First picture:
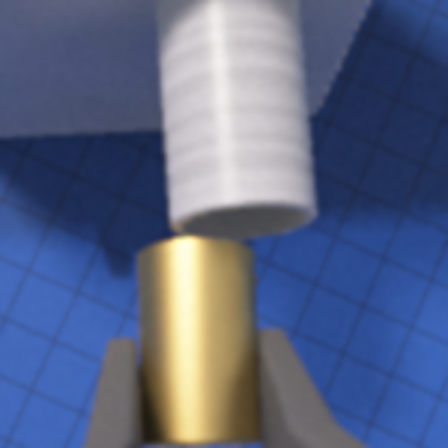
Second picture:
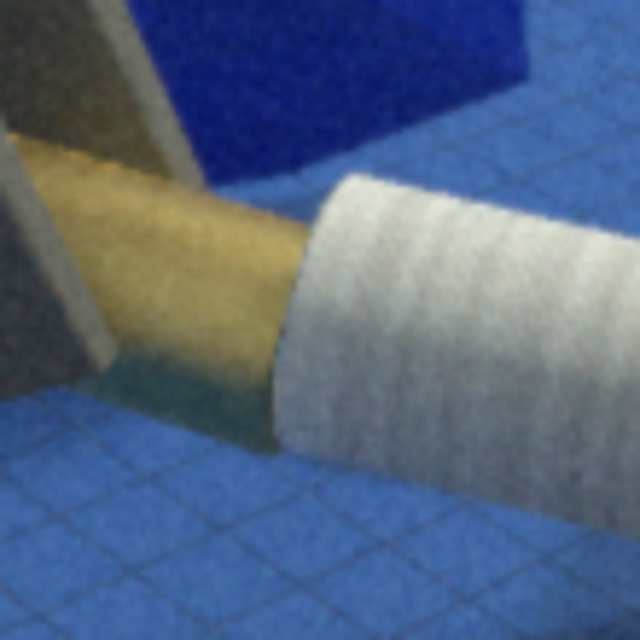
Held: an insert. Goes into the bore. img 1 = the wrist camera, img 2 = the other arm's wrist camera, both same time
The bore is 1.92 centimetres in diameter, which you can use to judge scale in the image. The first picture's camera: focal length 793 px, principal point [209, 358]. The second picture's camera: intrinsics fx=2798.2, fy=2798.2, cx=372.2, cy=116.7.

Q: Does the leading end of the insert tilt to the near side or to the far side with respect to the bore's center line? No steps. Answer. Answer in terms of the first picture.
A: far side

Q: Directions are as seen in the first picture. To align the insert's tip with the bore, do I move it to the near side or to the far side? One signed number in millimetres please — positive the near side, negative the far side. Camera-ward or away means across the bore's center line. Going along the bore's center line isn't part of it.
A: +7

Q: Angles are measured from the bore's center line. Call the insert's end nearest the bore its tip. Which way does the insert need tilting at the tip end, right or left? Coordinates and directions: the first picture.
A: Left

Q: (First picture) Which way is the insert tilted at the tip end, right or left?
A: Right

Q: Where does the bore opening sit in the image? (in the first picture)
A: [243, 223]

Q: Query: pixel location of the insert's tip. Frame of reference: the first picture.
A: [196, 256]

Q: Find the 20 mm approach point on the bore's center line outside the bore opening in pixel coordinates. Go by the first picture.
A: [253, 354]

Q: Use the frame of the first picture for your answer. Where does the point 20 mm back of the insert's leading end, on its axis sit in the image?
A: [199, 379]

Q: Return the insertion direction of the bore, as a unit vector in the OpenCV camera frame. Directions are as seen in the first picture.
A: [-0.07, -0.99, 0.09]

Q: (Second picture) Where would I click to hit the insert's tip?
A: [306, 346]

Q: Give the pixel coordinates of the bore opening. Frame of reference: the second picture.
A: [320, 312]

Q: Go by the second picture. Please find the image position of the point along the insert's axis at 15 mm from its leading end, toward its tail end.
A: [139, 292]

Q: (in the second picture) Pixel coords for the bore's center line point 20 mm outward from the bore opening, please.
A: [81, 254]

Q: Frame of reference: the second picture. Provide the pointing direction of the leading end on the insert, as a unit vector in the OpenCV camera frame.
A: [0.93, 0.27, -0.25]

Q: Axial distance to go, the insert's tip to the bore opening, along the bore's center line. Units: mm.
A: 3 mm

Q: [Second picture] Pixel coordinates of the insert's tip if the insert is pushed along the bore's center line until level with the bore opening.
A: [339, 354]

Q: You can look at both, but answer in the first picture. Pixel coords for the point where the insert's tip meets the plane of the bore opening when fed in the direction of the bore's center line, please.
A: [195, 238]
